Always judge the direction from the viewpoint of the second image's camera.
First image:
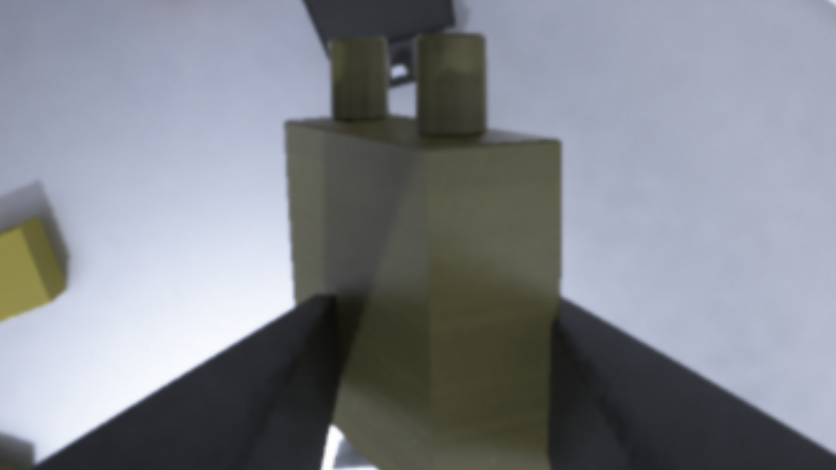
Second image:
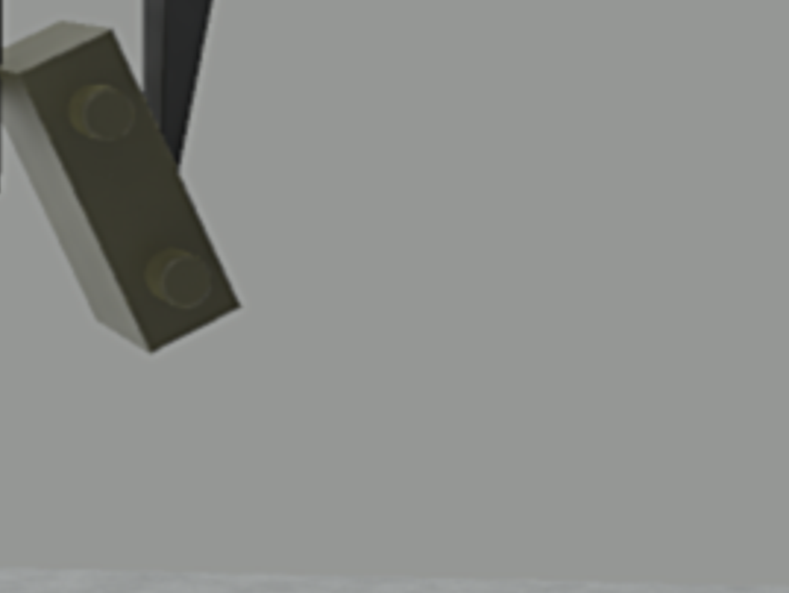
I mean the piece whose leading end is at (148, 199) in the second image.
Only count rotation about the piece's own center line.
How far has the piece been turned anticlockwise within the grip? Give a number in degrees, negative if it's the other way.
25
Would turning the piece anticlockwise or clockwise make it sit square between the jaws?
clockwise
